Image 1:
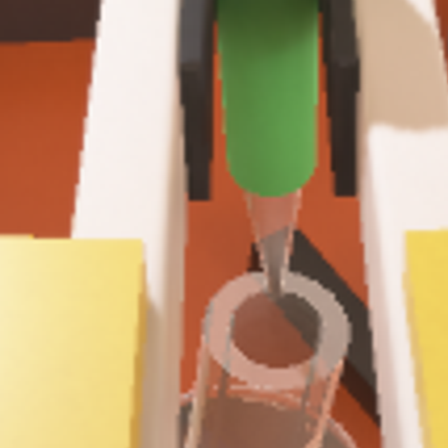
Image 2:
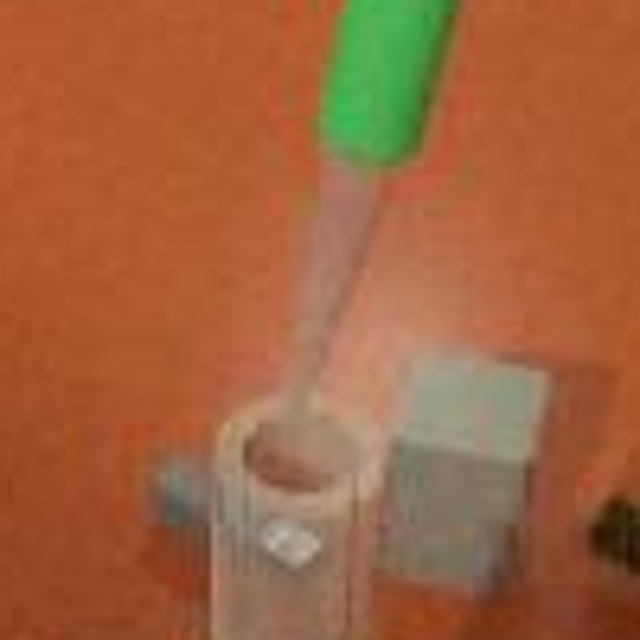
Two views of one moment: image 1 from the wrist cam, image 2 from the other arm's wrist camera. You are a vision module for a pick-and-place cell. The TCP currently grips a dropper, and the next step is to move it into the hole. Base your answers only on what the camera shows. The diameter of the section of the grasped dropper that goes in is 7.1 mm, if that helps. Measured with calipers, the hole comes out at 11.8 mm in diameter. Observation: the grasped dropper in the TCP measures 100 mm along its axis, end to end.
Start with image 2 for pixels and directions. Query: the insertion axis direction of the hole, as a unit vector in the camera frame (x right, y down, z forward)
[0.07, 0.79, 0.61]

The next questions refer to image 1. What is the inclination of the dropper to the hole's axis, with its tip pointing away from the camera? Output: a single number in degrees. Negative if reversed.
9.2

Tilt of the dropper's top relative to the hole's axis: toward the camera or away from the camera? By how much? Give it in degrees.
Toward, 9.2 degrees

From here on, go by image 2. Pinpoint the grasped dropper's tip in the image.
[288, 425]

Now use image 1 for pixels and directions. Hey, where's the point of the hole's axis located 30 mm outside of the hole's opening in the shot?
[304, 192]

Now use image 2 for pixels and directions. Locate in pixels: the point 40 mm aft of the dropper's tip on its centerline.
[380, 86]

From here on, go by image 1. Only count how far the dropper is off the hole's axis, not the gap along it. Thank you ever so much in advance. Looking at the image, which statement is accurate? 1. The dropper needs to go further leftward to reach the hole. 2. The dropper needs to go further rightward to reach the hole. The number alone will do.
2

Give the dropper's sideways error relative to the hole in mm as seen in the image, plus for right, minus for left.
-1 mm

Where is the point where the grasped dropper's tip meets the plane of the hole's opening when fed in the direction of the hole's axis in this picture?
[271, 315]

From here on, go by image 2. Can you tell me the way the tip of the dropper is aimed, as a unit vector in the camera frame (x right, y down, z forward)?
[-0.11, 0.76, 0.64]

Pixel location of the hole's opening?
[301, 452]

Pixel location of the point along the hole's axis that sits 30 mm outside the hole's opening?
[309, 207]

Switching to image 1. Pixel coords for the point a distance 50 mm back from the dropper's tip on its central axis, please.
[269, 87]

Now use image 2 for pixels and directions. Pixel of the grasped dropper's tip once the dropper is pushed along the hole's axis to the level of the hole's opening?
[287, 463]

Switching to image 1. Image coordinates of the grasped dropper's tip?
[275, 295]

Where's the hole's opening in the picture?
[276, 328]

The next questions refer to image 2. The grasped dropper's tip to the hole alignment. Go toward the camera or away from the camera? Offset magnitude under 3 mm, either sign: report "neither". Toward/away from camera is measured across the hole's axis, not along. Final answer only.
neither

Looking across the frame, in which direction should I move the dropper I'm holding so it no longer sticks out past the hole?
To the right.

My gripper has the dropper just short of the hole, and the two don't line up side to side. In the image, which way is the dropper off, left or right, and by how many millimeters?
Left, 1 mm
